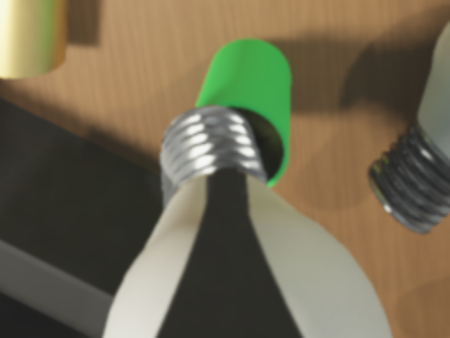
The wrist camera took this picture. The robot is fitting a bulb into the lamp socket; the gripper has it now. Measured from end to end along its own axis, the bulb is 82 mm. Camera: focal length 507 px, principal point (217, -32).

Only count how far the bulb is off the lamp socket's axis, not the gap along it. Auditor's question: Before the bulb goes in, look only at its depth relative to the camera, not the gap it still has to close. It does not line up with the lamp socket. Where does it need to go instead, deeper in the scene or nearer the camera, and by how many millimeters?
Deeper in the scene, 2.8 mm
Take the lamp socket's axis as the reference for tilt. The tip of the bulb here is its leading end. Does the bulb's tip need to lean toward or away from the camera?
It needs to lean away from the camera.
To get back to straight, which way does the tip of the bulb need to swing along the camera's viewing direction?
Away from the camera
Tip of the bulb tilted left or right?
Left
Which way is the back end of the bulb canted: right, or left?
It's canted right.
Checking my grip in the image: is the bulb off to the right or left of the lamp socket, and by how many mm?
Left, 8.6 mm
